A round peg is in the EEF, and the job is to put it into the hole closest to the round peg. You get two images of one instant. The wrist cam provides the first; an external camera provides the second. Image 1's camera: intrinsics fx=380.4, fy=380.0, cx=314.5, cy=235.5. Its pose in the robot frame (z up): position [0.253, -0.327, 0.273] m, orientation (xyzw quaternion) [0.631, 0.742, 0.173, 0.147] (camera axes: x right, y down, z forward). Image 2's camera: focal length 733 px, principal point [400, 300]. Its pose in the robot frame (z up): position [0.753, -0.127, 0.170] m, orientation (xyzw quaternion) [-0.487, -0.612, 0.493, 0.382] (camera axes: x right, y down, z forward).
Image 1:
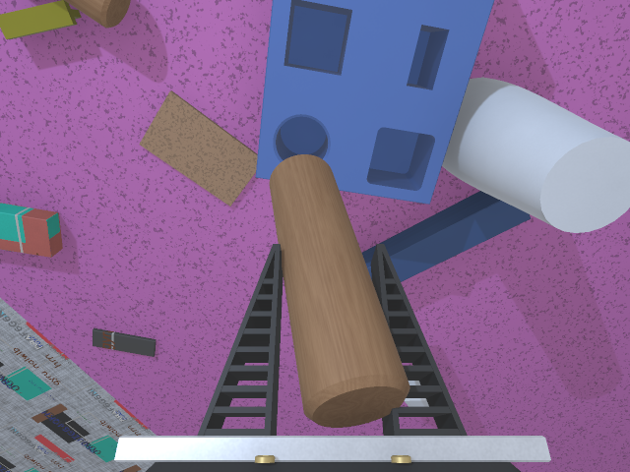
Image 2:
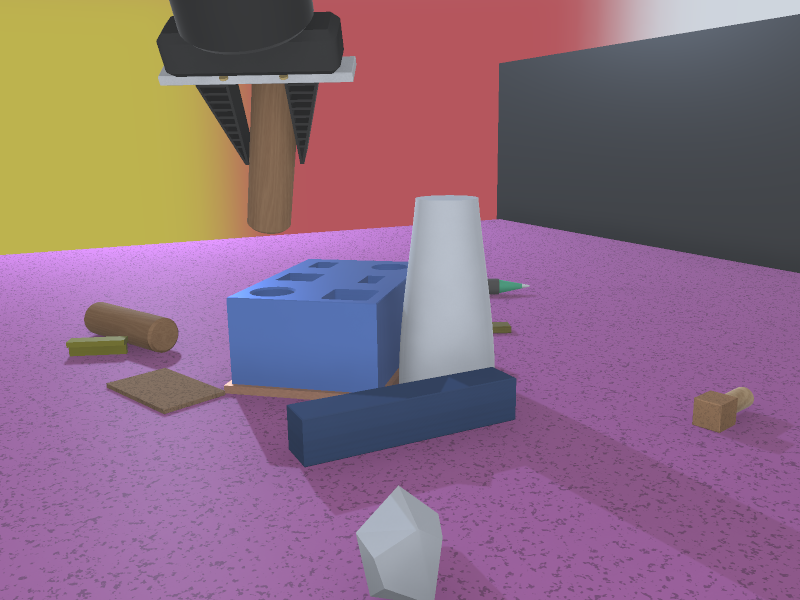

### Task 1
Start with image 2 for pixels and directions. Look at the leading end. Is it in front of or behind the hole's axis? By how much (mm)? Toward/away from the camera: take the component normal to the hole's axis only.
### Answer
In front, 5 mm

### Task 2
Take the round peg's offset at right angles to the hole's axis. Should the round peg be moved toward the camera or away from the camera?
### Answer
away from the camera

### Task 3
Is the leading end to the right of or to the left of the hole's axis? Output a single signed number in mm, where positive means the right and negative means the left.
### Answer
0

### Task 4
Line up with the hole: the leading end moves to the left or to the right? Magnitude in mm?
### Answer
0 mm

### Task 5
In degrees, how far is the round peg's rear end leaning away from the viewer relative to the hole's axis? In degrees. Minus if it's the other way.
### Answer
-20.0

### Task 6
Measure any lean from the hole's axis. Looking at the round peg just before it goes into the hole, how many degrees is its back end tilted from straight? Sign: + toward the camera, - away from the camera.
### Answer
+20.0°

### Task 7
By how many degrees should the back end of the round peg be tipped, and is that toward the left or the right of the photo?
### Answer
5.3°, toward the left.

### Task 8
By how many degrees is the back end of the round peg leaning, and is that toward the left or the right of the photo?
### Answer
5.3°, toward the right.

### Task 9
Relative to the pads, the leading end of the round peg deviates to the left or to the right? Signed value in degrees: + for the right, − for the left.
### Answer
-10.0
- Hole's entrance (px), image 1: [301, 144]
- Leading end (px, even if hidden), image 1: [301, 179]
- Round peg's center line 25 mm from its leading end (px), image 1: [310, 216]
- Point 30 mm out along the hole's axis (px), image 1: [299, 158]
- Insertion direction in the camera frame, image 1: [0.00, -0.44, 0.90]
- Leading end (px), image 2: [268, 225]
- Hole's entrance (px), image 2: [273, 291]
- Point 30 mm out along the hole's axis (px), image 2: [270, 247]
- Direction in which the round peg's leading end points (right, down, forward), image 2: [-0.14, 0.84, 0.52]
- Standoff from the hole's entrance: 46 mm
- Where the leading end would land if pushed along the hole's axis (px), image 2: [272, 293]
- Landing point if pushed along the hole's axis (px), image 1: [303, 154]

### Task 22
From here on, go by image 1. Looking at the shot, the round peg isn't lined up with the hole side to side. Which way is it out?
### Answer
Right

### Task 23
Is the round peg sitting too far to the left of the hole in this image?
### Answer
No
